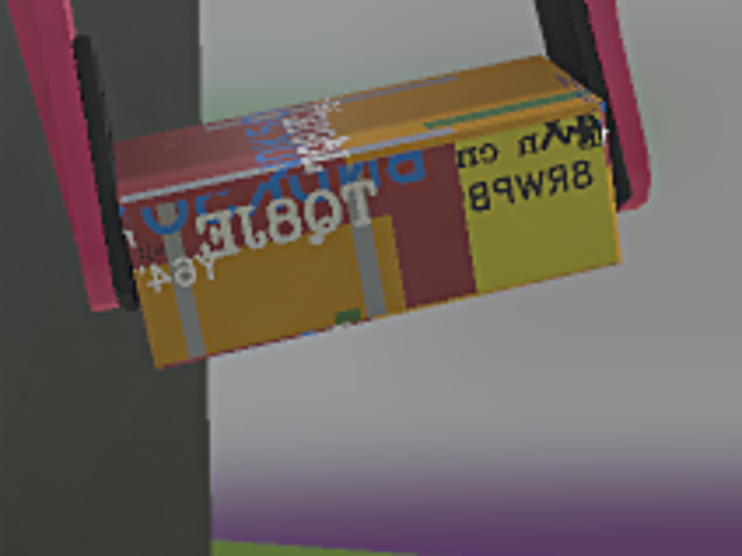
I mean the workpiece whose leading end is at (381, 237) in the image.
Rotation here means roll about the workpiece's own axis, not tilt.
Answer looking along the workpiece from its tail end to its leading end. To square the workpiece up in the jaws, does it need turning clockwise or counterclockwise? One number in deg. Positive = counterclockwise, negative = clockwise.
2

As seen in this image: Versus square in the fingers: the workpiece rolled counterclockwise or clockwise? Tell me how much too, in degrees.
2 deg counterclockwise
